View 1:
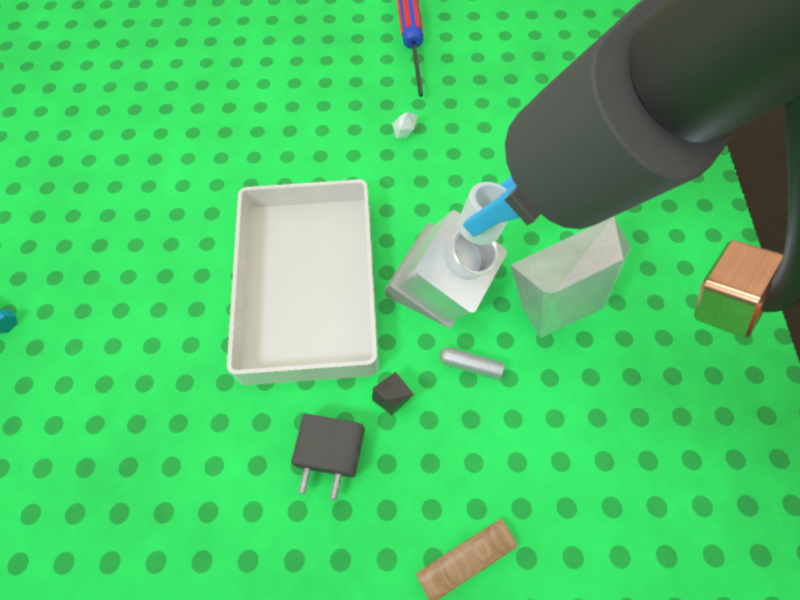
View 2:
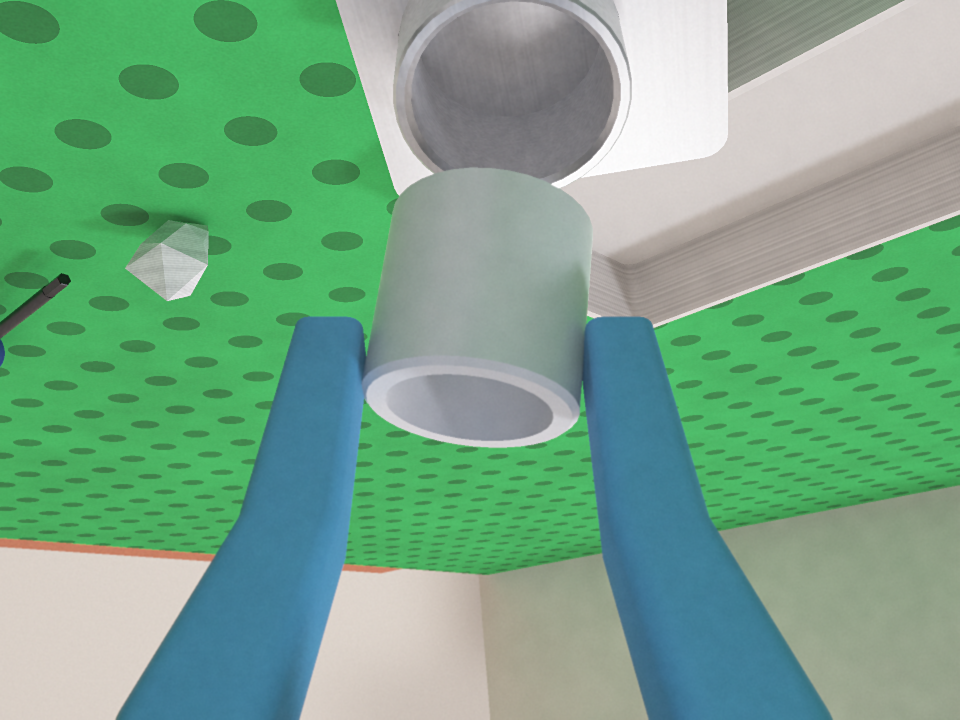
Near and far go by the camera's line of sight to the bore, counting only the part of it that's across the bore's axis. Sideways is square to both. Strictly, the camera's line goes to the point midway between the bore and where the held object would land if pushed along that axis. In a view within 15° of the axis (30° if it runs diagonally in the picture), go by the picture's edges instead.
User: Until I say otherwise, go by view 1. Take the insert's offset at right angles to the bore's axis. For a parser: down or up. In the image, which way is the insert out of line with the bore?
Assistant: up
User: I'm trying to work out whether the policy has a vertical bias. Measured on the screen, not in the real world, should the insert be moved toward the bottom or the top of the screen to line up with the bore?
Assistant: Bottom
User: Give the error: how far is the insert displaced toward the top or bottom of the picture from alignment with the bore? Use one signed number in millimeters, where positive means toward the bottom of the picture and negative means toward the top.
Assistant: -10 mm
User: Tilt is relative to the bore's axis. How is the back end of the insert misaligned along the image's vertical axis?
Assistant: Tilted up
